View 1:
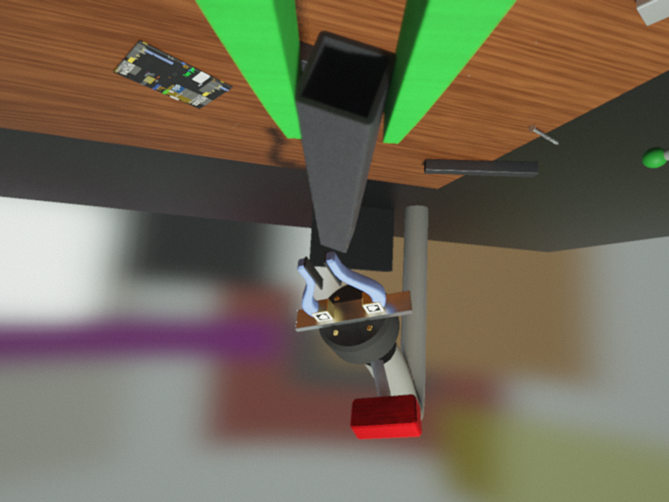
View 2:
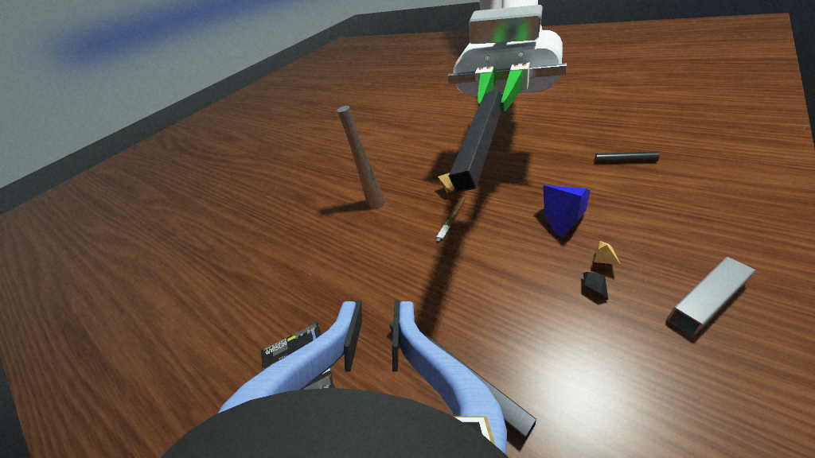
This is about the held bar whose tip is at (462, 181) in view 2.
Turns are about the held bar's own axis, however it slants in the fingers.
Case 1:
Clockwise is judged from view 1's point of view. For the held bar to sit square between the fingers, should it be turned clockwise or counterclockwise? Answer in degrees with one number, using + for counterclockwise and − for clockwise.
+17

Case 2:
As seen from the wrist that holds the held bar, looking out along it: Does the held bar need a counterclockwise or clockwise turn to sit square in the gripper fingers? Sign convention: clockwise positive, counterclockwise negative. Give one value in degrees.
-17

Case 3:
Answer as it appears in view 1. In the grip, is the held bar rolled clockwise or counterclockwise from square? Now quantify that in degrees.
Clockwise, 17 degrees
